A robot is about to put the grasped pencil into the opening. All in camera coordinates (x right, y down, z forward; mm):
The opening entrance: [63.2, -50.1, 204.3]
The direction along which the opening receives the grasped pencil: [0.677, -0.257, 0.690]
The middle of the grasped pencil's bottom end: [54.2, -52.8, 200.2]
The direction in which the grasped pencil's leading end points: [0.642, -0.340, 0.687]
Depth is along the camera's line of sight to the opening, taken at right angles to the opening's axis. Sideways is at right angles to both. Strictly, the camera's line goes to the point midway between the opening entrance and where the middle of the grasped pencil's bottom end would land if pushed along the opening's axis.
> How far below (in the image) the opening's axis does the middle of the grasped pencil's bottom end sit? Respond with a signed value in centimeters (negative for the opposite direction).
-0.50

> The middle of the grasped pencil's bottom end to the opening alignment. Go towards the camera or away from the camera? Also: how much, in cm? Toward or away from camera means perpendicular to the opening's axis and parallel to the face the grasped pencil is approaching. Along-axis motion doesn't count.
towards, 0.36 cm

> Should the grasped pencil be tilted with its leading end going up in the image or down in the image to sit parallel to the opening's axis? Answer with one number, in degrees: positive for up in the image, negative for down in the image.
-5.0

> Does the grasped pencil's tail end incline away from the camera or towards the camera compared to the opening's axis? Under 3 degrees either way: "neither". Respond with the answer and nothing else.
neither
